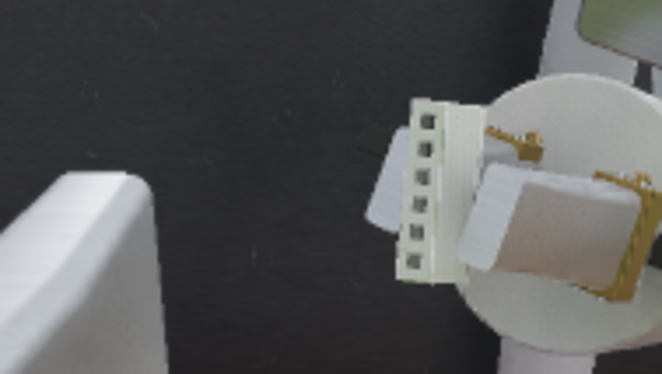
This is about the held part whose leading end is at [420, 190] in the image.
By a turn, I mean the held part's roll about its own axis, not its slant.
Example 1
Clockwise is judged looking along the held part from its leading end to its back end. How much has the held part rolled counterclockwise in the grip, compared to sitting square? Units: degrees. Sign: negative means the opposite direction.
15
